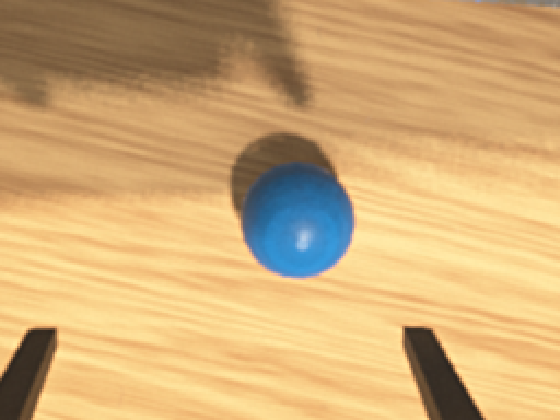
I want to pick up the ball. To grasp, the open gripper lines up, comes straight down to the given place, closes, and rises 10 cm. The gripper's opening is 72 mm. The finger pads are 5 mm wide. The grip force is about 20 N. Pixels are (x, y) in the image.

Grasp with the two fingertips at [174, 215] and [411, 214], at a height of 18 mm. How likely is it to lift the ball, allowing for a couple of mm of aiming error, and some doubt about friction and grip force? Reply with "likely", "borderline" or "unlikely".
likely
